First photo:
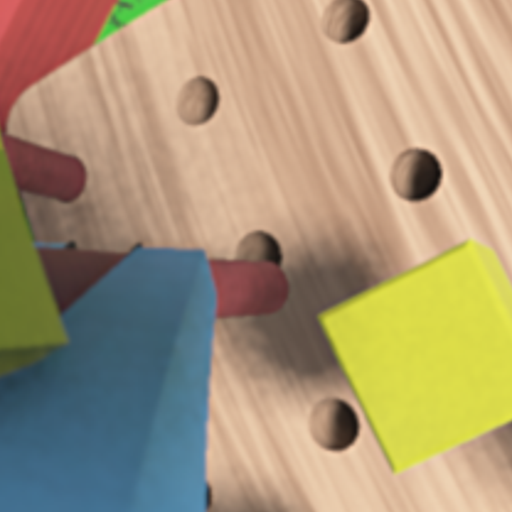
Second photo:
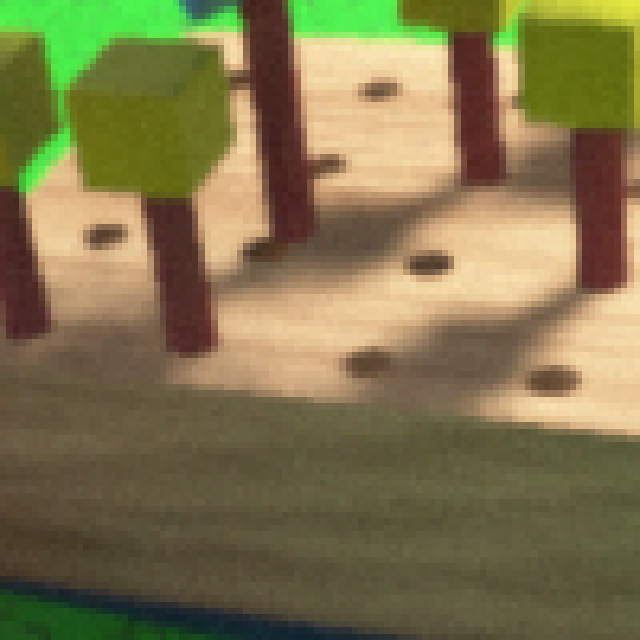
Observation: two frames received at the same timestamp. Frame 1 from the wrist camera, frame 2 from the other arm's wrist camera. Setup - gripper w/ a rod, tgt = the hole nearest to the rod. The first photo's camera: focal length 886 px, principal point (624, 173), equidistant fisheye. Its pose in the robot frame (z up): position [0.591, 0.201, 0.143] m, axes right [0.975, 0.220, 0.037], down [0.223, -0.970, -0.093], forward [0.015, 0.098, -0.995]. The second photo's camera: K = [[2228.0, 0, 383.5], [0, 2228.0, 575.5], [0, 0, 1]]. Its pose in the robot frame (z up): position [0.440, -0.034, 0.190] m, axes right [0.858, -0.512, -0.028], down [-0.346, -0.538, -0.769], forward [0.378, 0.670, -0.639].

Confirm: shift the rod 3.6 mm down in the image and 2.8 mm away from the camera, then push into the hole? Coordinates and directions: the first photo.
Not yet. That move goes the wrong way. Tilt the rod's back end 3° up in the image, pivoting on its tip. Move the rod 3.6 mm up in the image and 2.8 mm away from the camera. Then slide it straight in.
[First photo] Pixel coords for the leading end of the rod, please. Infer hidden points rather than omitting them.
(266, 288)
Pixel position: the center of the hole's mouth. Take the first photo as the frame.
(258, 257)
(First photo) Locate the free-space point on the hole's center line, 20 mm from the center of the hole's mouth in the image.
(184, 242)
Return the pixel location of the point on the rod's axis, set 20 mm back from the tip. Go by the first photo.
(187, 288)
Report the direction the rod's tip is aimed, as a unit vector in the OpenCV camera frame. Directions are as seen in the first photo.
[0.02, 0.12, 0.99]
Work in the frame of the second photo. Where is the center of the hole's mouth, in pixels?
(262, 249)
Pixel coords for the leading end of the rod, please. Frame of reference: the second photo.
(293, 233)
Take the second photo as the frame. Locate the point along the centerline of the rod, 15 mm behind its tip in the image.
(280, 129)
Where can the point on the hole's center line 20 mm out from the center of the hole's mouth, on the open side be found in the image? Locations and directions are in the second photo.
(240, 109)
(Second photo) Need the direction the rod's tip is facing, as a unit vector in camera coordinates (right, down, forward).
[0.09, 0.75, 0.65]
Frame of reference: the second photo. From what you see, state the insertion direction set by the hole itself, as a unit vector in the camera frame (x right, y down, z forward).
[0.10, 0.78, 0.62]
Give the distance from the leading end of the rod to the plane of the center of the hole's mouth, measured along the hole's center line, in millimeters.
2.7
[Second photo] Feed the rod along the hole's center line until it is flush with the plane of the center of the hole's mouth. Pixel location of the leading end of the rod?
(296, 251)
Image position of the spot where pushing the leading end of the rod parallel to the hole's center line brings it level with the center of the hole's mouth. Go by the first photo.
(274, 288)
